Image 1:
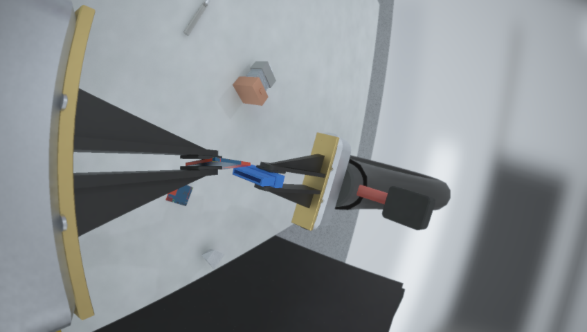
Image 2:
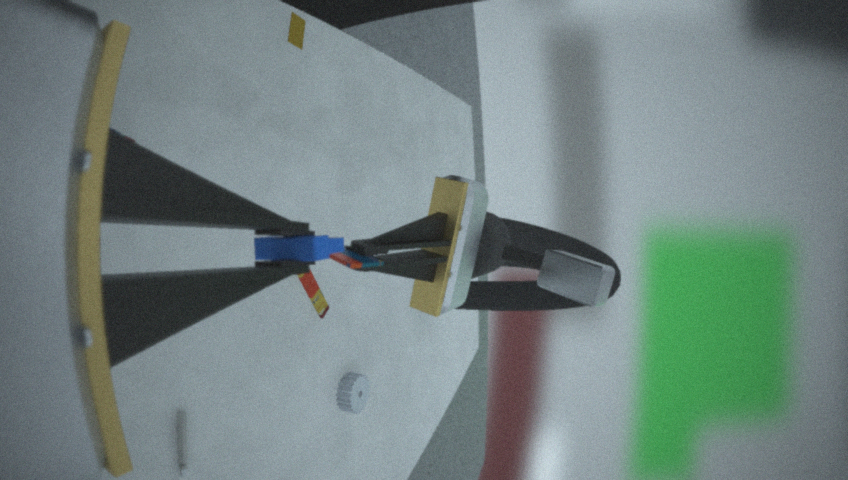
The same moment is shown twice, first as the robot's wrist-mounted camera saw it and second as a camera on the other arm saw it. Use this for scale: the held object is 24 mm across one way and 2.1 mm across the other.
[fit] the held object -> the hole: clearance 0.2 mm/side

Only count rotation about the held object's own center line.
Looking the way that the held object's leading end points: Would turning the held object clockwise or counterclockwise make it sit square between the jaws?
Clockwise

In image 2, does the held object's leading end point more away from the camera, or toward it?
Toward
